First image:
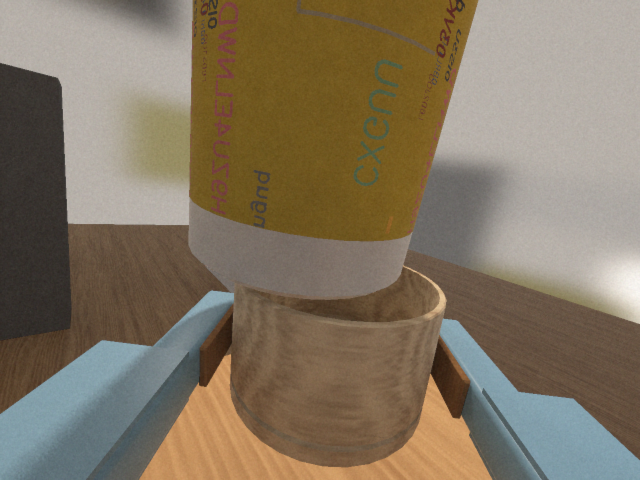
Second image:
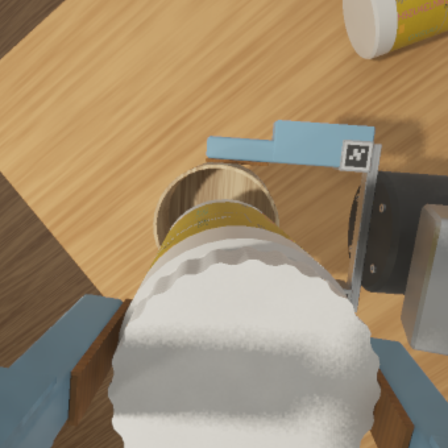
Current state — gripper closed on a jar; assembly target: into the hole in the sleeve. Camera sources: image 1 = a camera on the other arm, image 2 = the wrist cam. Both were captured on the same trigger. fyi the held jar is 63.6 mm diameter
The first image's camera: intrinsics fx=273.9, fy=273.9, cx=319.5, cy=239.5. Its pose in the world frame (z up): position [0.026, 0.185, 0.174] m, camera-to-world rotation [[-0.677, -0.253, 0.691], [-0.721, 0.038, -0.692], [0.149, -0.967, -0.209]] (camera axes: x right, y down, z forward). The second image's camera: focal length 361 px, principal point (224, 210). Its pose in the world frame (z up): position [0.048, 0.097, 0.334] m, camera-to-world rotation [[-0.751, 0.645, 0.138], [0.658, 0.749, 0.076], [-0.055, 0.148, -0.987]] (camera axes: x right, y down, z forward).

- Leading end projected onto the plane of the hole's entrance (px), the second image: (224, 254)
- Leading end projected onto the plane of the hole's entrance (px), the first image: (296, 273)
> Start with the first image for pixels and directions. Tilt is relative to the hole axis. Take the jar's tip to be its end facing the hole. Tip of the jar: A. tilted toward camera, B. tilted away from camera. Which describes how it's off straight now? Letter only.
B
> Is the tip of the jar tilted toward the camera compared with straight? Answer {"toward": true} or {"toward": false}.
{"toward": false}
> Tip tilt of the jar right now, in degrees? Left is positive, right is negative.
+3°
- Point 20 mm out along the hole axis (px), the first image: (346, 215)
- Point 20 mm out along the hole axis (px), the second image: (212, 237)
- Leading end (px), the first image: (298, 249)
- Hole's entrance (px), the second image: (215, 228)
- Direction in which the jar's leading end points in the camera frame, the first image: [-0.16, 0.94, 0.31]
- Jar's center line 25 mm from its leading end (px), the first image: (311, 169)
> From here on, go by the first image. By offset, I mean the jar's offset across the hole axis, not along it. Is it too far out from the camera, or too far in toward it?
Too far in toward the camera, 5 mm.
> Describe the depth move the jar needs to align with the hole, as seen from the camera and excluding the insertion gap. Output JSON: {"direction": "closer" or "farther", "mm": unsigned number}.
{"direction": "farther", "mm": 5}
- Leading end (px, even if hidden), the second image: (223, 259)
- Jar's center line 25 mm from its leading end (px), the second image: (226, 273)
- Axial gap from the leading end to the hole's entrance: 8 mm
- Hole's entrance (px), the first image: (339, 273)
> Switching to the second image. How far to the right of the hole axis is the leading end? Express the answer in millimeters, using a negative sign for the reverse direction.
8
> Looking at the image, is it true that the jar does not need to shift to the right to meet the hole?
Yes
